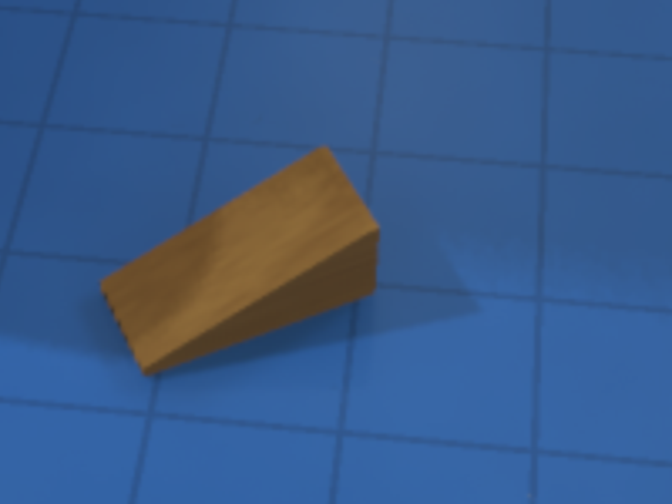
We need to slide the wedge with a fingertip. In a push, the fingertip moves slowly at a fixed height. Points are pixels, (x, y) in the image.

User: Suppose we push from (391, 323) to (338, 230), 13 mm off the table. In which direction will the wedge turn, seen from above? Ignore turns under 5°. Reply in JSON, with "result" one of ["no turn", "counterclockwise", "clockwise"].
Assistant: {"result": "counterclockwise"}
